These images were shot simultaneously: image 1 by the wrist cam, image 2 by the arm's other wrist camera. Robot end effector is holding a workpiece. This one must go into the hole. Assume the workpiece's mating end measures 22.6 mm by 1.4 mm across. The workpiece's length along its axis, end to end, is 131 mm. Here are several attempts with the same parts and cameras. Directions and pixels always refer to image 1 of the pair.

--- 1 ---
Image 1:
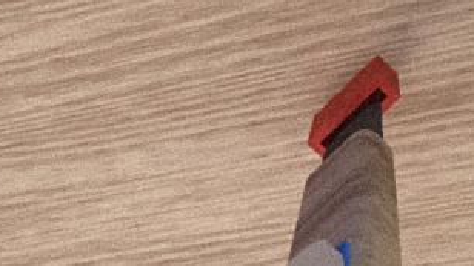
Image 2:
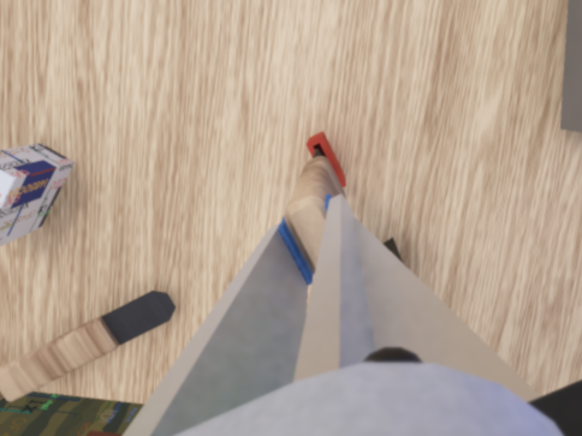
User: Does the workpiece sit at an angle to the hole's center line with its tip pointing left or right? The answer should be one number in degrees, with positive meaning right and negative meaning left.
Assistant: 0
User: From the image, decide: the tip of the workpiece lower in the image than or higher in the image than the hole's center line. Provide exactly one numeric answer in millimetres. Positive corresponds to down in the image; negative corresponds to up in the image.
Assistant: 0.0
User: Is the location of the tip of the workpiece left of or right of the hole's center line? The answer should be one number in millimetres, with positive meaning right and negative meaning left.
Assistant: 0.0
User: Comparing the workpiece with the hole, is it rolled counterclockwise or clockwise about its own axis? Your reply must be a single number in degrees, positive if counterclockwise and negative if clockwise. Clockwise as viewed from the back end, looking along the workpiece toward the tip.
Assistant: 0
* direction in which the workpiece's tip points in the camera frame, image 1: [0.11, -0.31, 0.94]

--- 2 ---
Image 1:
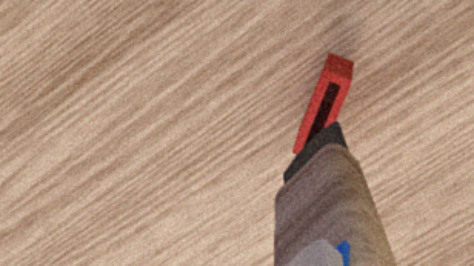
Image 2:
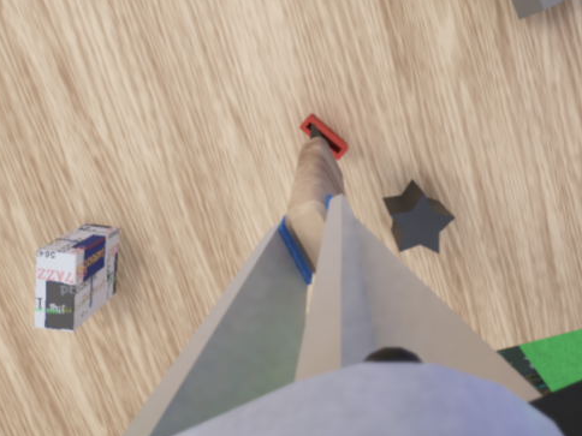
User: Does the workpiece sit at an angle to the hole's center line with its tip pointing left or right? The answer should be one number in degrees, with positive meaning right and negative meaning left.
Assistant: -5
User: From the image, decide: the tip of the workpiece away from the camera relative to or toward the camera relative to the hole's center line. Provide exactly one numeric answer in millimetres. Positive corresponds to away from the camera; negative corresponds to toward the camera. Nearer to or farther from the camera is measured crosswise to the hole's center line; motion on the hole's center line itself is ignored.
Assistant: 0.9
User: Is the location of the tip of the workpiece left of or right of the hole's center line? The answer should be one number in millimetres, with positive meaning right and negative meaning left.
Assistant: -1.7
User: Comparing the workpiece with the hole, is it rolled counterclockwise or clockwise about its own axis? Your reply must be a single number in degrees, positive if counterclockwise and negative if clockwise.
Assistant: -23
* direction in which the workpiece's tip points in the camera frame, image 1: [0.00, -0.26, 0.97]

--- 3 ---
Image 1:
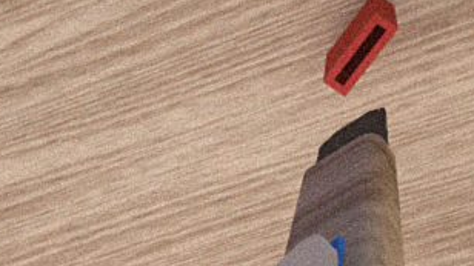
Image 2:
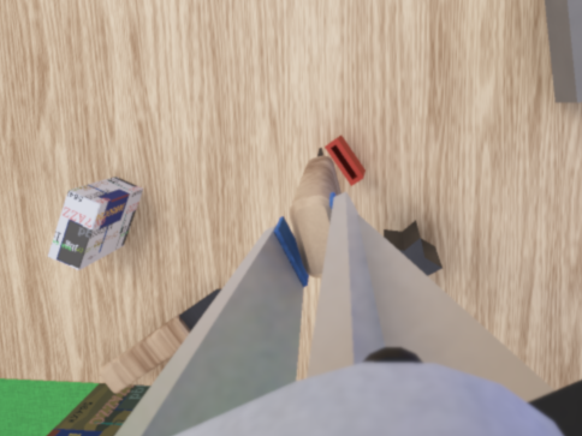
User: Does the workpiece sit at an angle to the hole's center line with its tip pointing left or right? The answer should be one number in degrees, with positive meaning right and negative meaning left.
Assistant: 1
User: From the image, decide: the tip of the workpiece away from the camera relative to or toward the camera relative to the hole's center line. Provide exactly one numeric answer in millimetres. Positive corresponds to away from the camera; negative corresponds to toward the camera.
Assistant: 7.0
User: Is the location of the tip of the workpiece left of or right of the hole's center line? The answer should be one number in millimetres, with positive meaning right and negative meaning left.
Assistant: -2.0
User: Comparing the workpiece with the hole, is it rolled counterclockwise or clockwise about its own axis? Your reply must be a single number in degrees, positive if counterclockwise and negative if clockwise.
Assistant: -20
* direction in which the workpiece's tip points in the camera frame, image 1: [0.11, -0.31, 0.94]

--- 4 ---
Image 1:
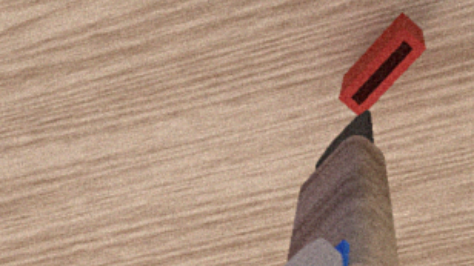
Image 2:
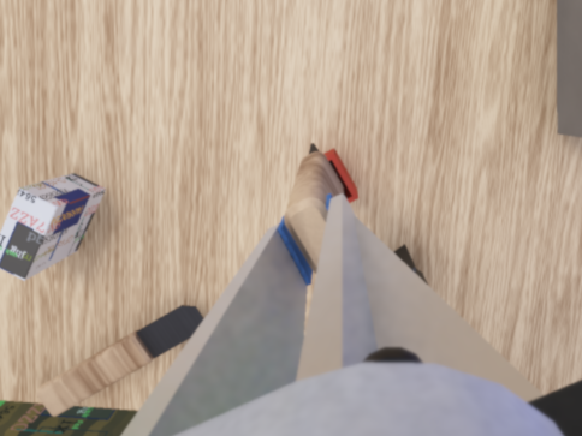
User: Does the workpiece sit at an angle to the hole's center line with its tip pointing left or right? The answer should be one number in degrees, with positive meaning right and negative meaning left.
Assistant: -2
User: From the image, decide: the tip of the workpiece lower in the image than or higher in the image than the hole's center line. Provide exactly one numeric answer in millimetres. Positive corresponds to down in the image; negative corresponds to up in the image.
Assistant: 13.6
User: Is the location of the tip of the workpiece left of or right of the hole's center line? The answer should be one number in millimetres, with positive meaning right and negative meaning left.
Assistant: -11.0
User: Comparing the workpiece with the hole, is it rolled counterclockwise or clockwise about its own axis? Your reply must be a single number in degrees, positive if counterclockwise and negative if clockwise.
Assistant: -1
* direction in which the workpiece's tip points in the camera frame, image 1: [0.09, -0.29, 0.95]
